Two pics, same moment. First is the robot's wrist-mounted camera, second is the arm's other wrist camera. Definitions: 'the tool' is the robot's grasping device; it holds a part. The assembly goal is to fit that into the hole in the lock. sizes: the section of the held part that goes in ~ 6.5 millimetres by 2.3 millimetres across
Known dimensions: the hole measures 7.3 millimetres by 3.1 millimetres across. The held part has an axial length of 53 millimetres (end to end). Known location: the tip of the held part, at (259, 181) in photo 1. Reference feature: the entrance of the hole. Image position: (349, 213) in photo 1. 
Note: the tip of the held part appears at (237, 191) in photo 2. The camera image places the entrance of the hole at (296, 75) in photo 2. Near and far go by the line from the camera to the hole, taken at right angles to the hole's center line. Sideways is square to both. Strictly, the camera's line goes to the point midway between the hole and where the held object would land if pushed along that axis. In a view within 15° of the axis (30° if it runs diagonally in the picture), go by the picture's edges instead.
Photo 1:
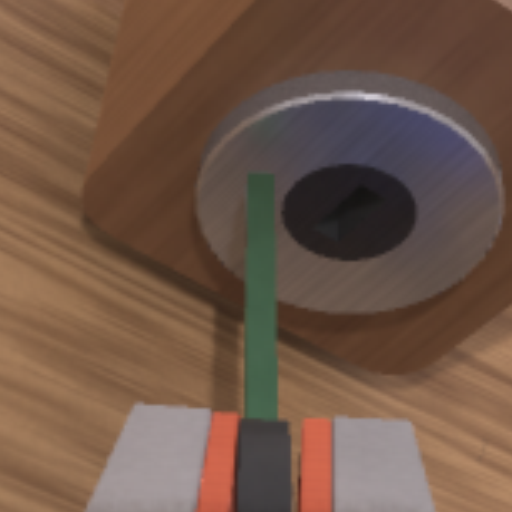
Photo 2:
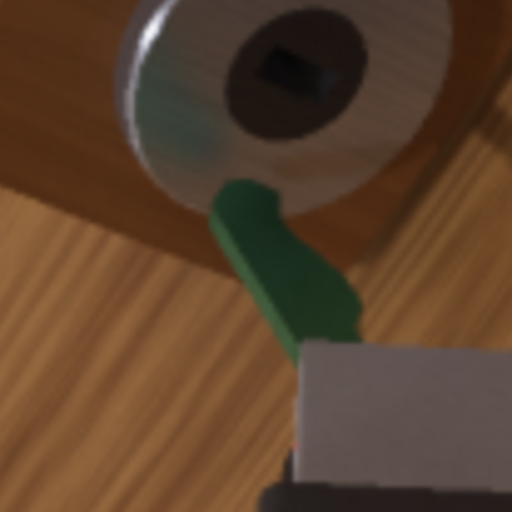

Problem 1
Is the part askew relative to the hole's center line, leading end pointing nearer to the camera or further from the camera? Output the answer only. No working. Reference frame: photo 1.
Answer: Further
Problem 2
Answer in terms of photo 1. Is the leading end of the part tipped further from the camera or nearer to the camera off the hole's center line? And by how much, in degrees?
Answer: Further, 4.3 deg
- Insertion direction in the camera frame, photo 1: [0.06, -0.58, 0.81]
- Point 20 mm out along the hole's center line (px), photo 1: (345, 382)
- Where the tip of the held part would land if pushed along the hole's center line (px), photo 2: (224, 173)
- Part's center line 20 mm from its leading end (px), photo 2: (324, 326)
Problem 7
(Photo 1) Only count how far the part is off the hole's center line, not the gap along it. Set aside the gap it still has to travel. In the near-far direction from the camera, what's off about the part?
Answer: It's too near the camera.
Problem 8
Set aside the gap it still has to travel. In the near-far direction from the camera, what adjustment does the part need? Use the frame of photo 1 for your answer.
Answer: Move it farther from the camera.
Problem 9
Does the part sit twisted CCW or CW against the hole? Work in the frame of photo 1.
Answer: It sits twisted 34.8° CCW.
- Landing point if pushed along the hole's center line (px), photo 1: (261, 161)
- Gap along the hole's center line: 2.7 mm
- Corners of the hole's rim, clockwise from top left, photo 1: (312, 227), (361, 184), (387, 199), (337, 242)
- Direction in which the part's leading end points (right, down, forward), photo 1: [0.00, -0.52, 0.85]
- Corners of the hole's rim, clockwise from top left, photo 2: (274, 44), (339, 75), (318, 105), (252, 75)
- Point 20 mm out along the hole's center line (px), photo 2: (407, 210)
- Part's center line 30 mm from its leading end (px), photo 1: (260, 440)
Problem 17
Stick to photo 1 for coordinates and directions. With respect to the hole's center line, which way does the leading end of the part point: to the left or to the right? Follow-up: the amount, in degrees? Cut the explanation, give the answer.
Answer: Left, 3.5 deg
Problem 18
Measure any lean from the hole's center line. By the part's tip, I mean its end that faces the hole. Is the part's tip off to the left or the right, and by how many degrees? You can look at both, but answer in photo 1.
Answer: The left, 3.5°
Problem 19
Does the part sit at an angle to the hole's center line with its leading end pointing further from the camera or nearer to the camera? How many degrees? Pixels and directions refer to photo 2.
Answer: Further, 5.3 deg
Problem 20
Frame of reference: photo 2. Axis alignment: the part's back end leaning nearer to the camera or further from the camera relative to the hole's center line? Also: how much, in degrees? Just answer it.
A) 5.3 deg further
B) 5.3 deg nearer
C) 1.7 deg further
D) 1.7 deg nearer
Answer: B
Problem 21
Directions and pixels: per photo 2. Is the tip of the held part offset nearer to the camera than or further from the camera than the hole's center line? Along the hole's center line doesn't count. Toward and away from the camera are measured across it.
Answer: Further
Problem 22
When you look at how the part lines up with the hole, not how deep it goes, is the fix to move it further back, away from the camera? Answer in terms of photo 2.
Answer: No
